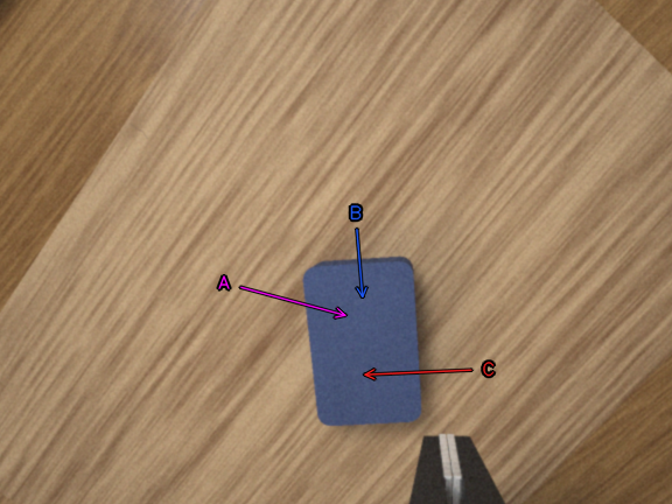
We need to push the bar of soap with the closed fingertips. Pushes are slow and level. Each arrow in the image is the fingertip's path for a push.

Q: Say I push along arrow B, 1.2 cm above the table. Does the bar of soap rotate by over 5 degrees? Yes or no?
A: No
